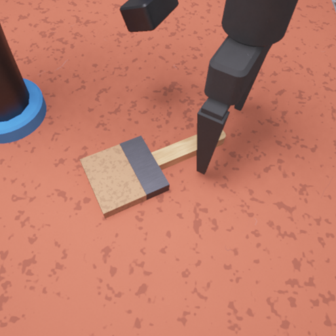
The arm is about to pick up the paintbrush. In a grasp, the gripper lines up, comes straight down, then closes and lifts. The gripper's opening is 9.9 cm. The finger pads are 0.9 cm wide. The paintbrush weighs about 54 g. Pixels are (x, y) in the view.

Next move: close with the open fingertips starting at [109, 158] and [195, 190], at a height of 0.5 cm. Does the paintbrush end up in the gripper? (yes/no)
no
